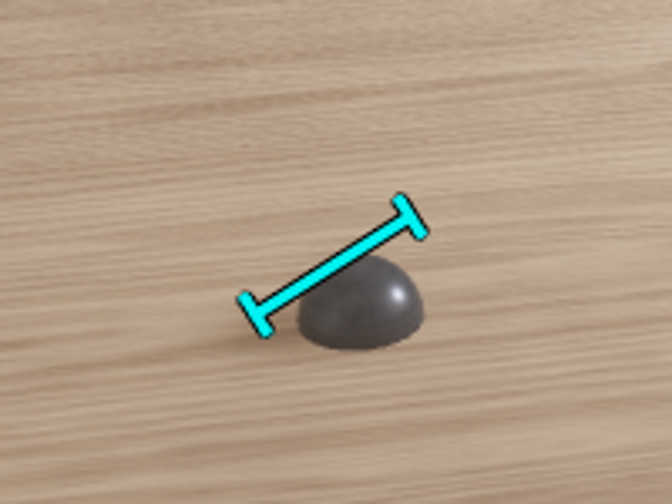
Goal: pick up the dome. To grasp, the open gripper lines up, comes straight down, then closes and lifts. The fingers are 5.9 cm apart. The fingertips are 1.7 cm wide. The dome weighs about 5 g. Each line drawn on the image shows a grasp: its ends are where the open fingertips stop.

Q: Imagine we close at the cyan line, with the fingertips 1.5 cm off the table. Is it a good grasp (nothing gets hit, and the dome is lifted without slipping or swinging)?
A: No.
